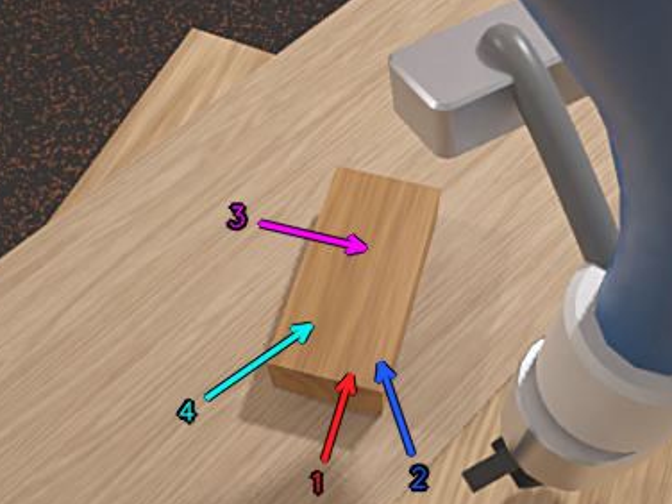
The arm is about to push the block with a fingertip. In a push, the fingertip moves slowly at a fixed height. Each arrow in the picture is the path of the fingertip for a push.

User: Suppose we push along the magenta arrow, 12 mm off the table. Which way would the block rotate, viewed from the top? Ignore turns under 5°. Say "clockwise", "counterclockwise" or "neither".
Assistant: clockwise
